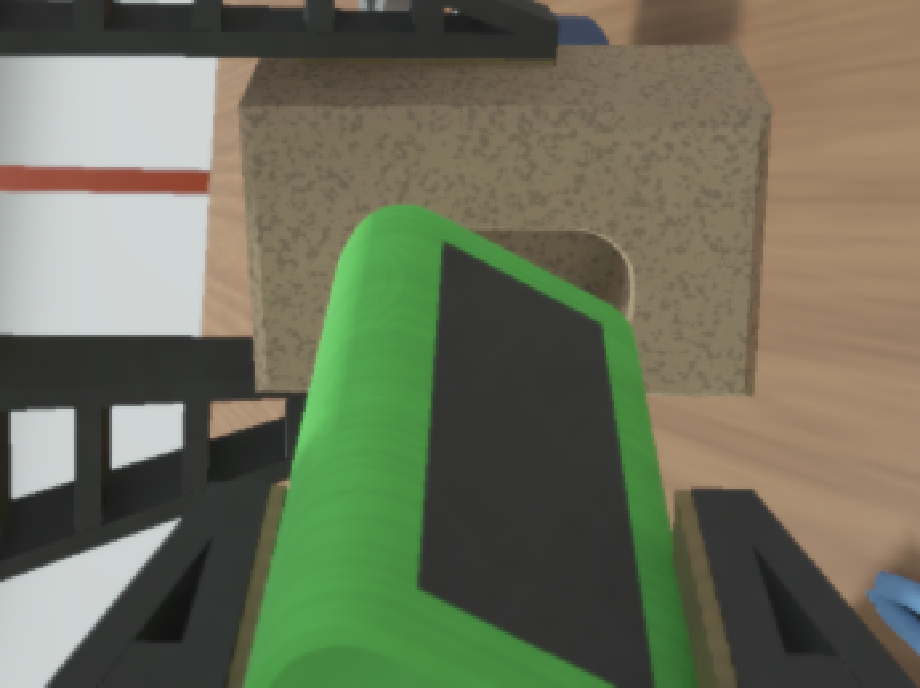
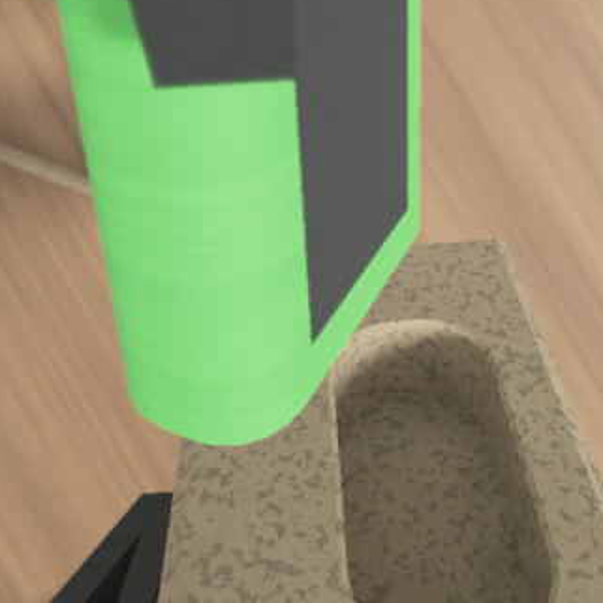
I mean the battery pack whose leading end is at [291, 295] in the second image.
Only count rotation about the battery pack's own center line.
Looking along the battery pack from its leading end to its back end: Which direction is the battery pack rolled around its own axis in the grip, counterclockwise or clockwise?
counterclockwise
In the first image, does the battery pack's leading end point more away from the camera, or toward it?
away
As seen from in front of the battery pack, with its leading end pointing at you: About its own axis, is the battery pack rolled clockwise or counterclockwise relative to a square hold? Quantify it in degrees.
counterclockwise, 30°
